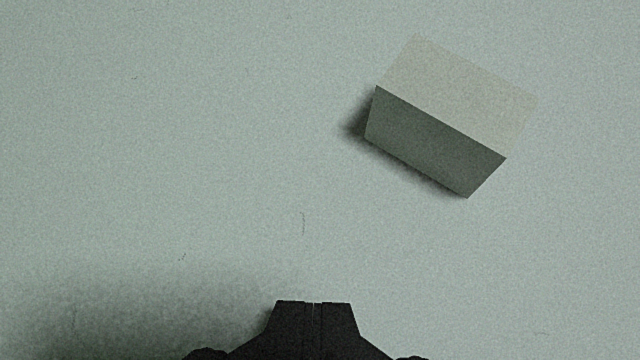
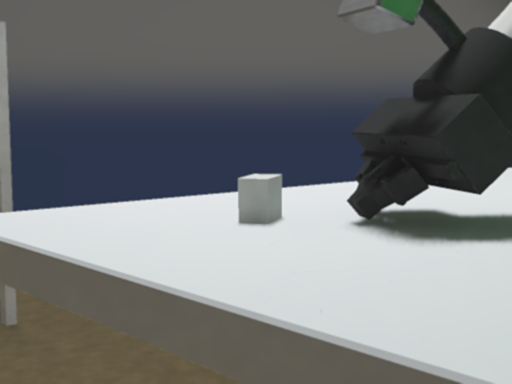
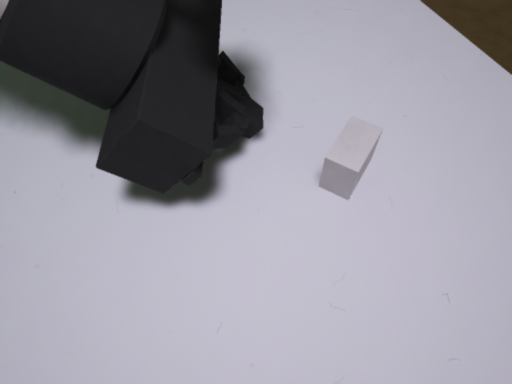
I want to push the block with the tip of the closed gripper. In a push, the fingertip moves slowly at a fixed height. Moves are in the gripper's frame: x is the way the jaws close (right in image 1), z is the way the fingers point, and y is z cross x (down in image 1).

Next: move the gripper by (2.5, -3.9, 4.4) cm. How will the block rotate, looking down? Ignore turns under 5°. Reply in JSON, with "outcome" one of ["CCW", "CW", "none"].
{"outcome": "CW"}

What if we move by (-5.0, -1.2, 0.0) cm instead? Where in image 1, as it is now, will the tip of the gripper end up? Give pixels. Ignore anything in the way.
(114, 278)
